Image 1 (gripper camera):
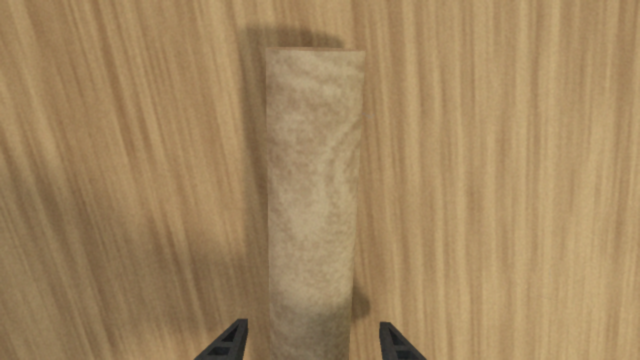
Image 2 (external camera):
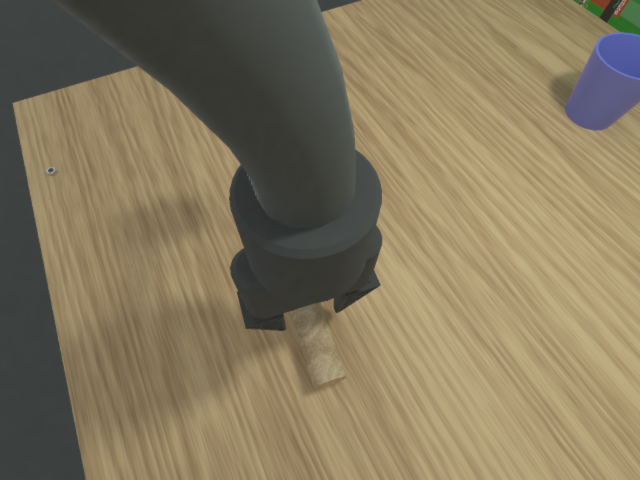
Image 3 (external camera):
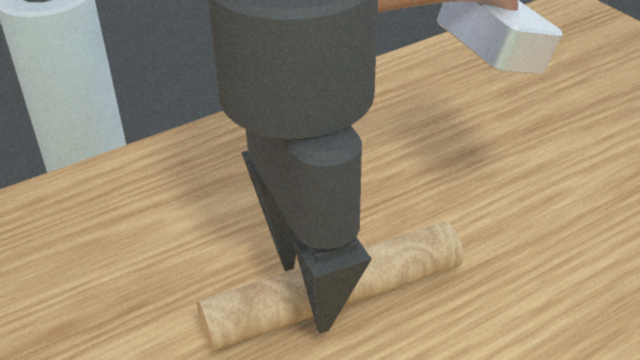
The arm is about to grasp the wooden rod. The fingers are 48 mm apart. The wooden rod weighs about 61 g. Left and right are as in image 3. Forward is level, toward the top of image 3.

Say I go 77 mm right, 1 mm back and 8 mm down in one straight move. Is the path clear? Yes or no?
No
